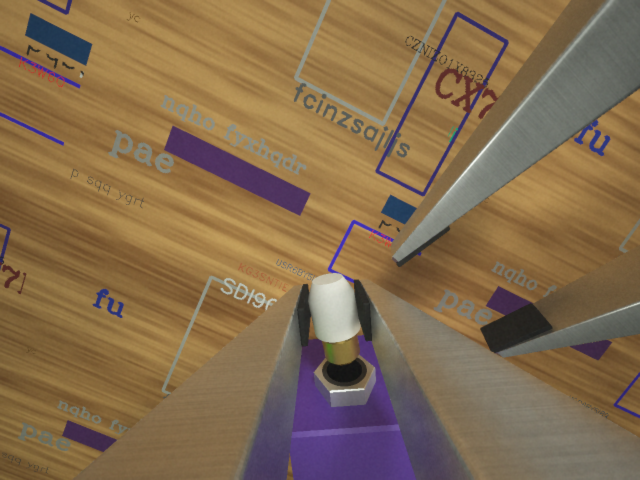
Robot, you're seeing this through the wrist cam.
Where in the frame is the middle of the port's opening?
[344, 369]

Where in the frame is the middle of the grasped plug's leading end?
[343, 356]

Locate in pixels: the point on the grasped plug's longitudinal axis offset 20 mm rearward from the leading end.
[334, 315]

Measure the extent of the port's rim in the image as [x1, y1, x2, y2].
[326, 357, 362, 382]

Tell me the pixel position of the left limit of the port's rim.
[326, 370]

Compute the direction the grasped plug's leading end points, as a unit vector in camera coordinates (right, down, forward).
[0.20, 0.97, 0.16]

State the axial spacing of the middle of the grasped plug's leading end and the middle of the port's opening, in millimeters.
9.2 mm

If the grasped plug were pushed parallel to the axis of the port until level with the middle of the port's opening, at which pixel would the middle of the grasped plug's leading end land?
[344, 374]

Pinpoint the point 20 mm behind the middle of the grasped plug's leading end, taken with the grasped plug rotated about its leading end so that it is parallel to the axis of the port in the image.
[339, 315]

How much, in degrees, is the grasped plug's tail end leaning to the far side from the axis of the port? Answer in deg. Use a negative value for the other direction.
0

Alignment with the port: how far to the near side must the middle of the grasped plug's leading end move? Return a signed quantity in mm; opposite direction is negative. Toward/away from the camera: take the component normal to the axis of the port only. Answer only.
-3.6

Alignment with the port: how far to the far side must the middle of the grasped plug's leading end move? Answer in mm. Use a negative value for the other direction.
3.6

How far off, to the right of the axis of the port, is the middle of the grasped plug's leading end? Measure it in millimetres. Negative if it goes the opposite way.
0.1

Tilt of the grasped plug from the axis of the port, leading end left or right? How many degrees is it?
right, 6°
